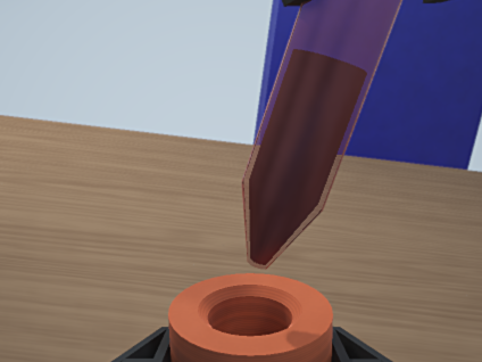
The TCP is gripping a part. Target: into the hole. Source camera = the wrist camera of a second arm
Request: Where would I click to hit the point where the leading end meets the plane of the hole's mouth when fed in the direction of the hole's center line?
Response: [257, 312]
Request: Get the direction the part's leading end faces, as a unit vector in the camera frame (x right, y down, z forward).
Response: [-0.31, 0.93, 0.20]
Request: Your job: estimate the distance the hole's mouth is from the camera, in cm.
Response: 10.7 cm
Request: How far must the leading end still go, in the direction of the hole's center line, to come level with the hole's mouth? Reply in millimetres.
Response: 11.1 mm
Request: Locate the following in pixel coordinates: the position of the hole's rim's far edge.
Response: [249, 288]
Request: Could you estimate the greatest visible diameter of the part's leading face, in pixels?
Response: 21 px
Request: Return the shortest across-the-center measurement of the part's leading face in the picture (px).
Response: 7 px
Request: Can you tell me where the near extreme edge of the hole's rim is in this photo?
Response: [249, 330]
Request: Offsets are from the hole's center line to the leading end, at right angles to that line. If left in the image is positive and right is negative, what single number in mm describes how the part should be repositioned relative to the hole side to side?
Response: +1.7 mm
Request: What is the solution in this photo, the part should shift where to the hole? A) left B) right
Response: A
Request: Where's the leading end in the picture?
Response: [257, 264]
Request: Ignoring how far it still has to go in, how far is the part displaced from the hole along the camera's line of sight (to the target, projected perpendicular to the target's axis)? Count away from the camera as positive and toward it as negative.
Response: -2.2 mm
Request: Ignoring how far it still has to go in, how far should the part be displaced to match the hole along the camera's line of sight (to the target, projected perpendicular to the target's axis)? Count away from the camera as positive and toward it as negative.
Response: +2.2 mm
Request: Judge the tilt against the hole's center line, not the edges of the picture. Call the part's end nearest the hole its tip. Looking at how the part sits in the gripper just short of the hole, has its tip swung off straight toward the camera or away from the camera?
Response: Its tip has swung 3° toward the camera.
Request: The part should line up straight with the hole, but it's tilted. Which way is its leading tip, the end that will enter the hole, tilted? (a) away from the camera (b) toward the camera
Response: b
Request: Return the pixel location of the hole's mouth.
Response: [249, 307]
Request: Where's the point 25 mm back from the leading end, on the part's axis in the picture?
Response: [298, 150]
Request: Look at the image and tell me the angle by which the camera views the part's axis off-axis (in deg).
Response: 71°
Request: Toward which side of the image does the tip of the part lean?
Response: Left
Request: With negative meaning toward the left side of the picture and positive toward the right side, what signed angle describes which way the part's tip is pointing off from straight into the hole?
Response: -19°
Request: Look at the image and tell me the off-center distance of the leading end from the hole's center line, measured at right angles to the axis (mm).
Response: 2.8 mm
